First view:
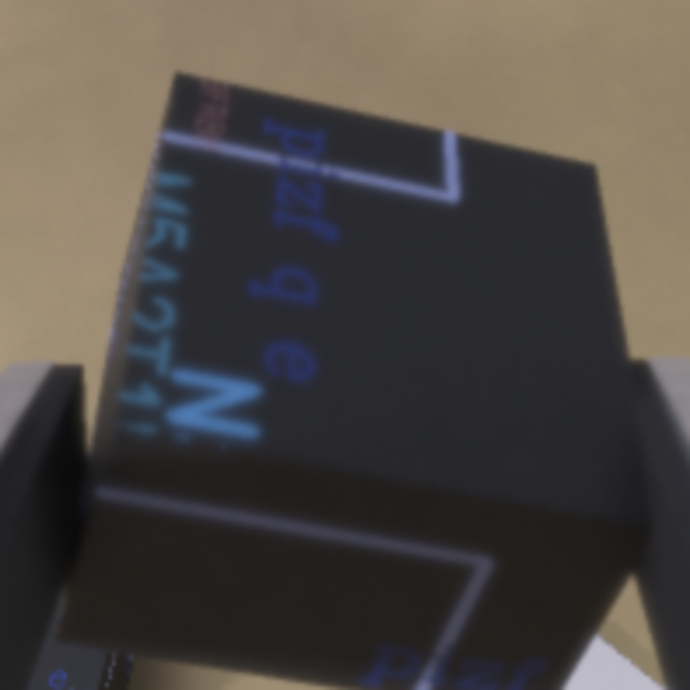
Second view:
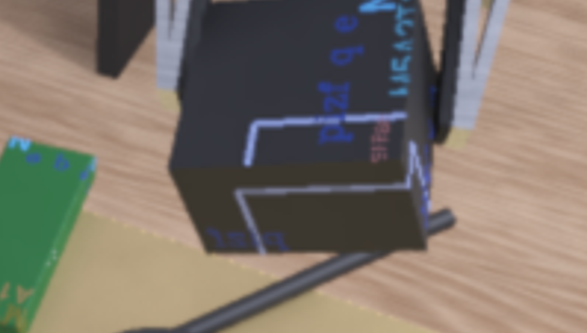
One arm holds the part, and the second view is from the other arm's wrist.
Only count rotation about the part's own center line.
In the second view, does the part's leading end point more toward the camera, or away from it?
toward
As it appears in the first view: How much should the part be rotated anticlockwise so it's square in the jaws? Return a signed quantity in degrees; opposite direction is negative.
16
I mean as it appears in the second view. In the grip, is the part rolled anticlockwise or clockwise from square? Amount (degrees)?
anticlockwise, 16°
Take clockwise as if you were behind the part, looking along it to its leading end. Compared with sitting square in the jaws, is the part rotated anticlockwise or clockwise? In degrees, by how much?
clockwise, 16°
